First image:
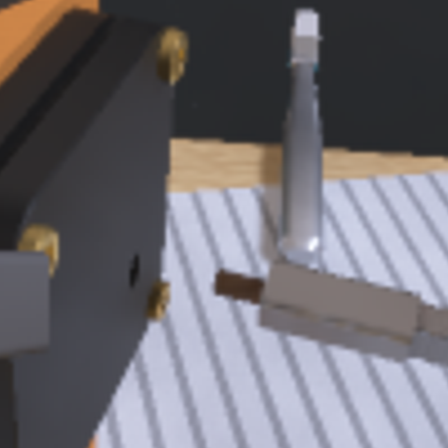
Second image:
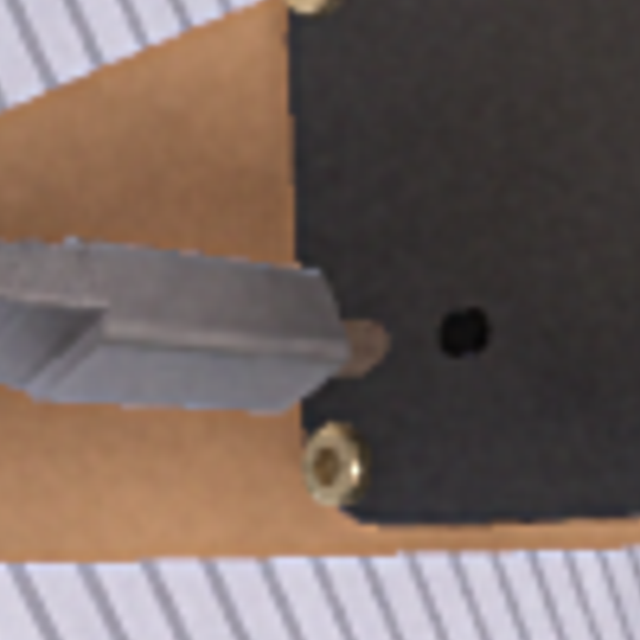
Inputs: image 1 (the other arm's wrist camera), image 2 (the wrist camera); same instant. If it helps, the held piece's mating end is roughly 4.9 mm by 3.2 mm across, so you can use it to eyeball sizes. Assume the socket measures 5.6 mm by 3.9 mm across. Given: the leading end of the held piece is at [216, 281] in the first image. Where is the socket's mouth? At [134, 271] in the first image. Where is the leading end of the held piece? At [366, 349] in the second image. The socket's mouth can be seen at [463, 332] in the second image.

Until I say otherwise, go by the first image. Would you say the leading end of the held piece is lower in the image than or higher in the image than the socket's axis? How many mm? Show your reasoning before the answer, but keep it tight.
Leading end at [216, 281], socket at [134, 271]
Gap along the axis ≈ 11.8 mm
Pushed straight in, it lands at [139, 262]
Its miss has a component of 10.4 px up in the image
Scale that way ≈ 6.78 px/mm
Offset = 10.4 / 6.78 = 1.5 mm
So: Higher, 1.5 mm
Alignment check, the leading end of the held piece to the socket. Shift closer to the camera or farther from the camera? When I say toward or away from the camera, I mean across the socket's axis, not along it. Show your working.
The first image: leading end at [216, 281], socket at [134, 271]
The second image: leading end at [366, 349], socket at [463, 332]
Let g be the gap along the axis, d the offset away from the first image's camera, and s the offset downward in the first image
s ≈ -1.5 mm
In the first image it looks 11.9 mm out along the axis: 0.97 g + 0.24 d = 11.9
In the second image it looks 2.2 mm across the axis (down is positive): 0.87 d - 0.49 s = 2.2
Solving: g = 11.9 mm, d = 1.7 mm
So: Closer
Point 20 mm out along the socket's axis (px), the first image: [266, 304]
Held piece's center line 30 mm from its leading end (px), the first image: [421, 331]
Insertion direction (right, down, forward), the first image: [-0.95, -0.24, 0.19]
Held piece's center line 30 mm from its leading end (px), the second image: [39, 318]
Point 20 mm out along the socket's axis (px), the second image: [287, 309]
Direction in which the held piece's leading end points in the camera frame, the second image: [0.79, 0.00, 0.62]
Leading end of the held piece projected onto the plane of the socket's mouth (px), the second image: [465, 360]
